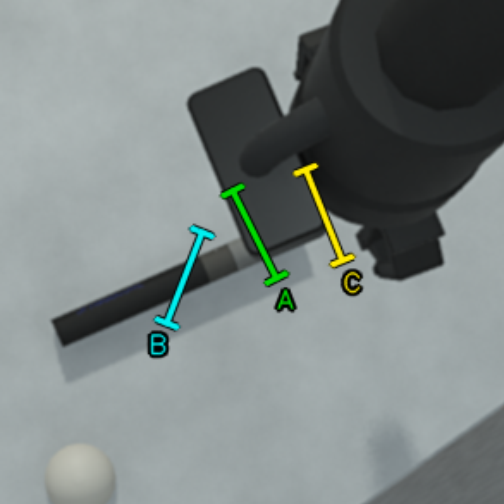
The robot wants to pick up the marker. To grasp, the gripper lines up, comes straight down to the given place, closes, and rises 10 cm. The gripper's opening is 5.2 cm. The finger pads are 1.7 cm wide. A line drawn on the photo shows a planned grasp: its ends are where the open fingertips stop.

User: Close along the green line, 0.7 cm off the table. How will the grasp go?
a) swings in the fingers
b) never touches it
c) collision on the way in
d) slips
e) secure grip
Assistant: e
